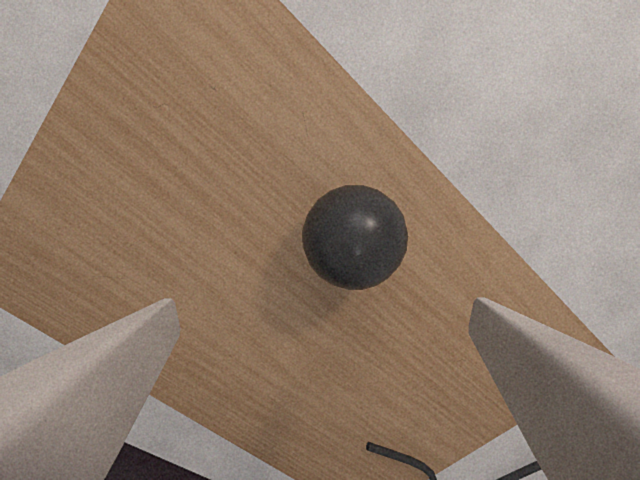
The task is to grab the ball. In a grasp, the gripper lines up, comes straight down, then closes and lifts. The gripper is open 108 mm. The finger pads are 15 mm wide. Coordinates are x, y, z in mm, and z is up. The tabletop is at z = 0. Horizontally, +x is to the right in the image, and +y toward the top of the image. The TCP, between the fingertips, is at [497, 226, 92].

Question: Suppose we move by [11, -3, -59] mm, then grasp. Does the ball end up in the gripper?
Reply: Yes.

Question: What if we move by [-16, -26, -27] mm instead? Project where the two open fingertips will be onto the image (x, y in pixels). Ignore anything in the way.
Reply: [179, 327] and [402, 326]

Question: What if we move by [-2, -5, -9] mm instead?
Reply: [183, 312] and [452, 311]

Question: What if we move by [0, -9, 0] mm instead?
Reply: [181, 334] and [466, 334]

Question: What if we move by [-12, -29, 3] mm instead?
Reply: [157, 380] and [430, 380]

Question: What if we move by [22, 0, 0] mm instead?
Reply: [236, 316] and [530, 315]

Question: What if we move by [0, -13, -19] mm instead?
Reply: [201, 315] and [446, 314]

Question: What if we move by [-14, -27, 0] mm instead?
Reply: [154, 371] and [423, 371]

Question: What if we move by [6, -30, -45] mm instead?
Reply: [234, 313] and [434, 312]
